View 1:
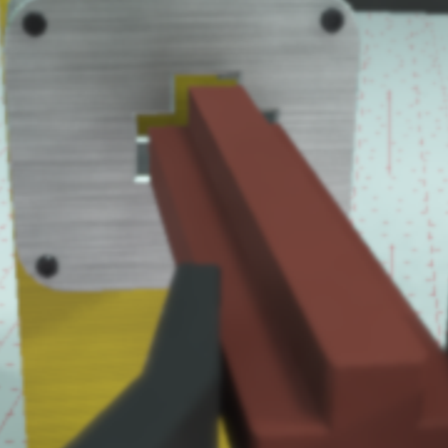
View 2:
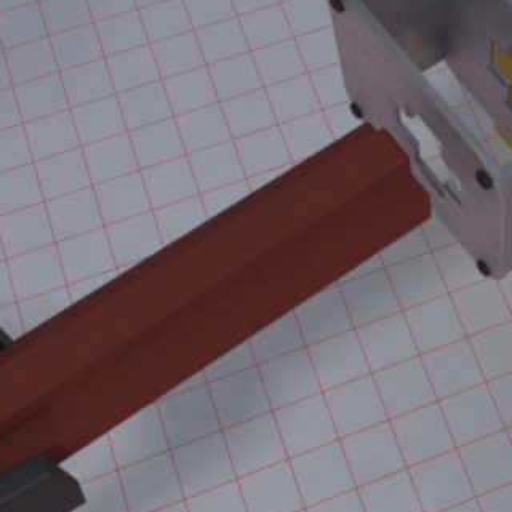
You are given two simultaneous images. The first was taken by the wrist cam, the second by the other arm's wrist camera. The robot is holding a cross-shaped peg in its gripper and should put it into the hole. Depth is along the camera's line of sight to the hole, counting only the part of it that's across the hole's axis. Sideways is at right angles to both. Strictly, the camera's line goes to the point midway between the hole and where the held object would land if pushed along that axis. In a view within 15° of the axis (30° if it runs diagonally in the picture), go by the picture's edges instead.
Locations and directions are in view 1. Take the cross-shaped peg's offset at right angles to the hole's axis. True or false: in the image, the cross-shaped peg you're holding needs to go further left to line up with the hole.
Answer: True
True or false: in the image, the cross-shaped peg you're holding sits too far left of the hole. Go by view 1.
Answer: False
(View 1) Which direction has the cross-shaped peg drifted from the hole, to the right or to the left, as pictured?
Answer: It has drifted to the right.
